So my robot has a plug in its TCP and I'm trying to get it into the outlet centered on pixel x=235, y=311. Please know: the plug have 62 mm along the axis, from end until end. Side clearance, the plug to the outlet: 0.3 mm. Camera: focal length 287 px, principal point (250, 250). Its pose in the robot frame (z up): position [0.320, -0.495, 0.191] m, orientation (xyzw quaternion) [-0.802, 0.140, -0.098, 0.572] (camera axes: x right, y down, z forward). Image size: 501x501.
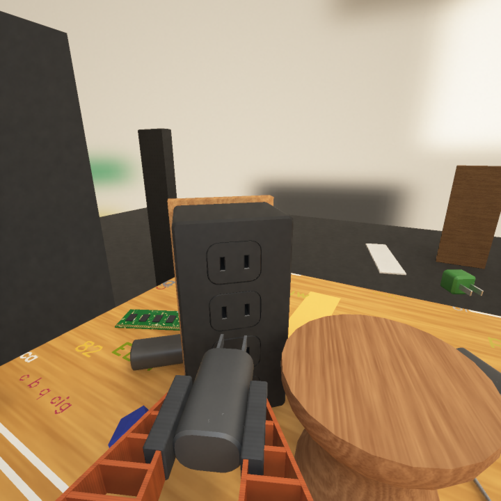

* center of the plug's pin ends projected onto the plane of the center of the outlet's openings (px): (232, 331)

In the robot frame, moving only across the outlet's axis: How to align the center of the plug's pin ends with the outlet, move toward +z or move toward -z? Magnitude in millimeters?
+z, 12.7 mm

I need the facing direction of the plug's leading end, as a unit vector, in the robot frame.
[0.43, 0.90, 0.02]
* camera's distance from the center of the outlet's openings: 16.2 cm

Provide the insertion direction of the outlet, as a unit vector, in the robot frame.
[0.11, 0.99, 0.00]

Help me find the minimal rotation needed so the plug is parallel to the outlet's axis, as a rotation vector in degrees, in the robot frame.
[-1, 0, 19]
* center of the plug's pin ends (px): (234, 339)

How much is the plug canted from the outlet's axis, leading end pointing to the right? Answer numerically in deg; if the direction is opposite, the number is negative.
18

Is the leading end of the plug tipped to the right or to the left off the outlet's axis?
right
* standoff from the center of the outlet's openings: 7.0 mm

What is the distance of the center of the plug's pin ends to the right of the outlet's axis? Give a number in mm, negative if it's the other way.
-5.4

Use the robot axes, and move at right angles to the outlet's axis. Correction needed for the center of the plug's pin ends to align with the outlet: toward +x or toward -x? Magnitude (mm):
+x, 2.4 mm

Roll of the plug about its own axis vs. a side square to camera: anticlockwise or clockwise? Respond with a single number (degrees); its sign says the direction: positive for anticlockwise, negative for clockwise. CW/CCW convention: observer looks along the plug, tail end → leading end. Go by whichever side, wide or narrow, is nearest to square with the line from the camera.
12

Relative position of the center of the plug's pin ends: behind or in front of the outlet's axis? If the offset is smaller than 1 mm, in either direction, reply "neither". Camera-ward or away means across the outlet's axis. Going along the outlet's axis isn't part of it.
behind

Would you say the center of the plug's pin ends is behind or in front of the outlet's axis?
behind
